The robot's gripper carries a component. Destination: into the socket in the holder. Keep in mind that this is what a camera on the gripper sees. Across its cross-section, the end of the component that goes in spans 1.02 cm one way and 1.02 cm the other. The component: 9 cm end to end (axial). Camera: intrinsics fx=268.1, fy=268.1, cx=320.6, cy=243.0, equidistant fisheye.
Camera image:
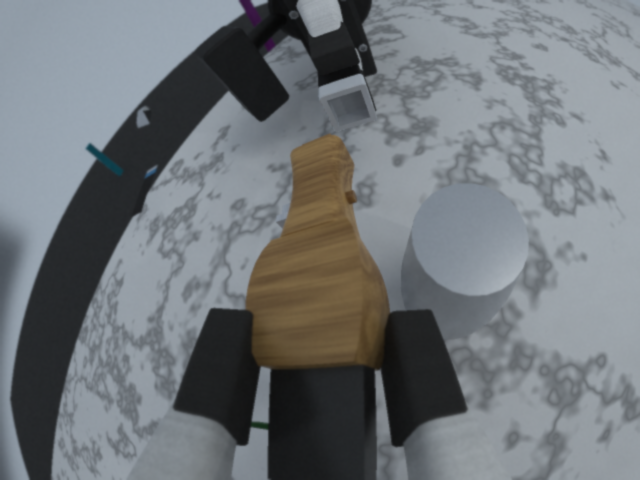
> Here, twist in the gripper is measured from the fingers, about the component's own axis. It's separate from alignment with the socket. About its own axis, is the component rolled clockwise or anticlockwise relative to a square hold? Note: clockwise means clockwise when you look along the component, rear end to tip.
anticlockwise
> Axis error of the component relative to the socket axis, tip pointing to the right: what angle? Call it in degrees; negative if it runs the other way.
1
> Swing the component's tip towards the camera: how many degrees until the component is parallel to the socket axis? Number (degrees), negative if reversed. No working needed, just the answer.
4
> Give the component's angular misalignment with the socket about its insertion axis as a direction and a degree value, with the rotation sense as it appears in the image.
anticlockwise 4 deg
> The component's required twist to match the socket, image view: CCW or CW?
CW
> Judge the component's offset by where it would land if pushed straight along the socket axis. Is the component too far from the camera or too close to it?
Too far from the camera, by 9.2 mm.
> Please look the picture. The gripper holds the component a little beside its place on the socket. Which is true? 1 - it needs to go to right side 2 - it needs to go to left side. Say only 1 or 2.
1
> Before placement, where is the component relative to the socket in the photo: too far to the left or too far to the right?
It's too far to the left.
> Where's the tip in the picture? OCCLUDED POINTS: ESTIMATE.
(322, 149)
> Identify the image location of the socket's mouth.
(349, 108)
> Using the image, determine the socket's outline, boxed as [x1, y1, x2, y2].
[326, 89, 370, 126]
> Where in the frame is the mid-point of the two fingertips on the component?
(320, 336)
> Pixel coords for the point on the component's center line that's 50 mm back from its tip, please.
(322, 289)
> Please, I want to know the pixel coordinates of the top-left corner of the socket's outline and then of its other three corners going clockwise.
(326, 100), (360, 89), (370, 117), (338, 126)
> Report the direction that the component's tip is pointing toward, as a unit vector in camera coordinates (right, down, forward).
[0.01, -0.83, 0.56]
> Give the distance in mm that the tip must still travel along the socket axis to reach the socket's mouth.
9.3 mm
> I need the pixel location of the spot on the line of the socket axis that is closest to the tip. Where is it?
(352, 124)
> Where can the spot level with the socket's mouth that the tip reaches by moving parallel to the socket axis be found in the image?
(322, 133)
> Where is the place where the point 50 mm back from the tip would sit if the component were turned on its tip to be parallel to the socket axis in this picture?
(329, 295)
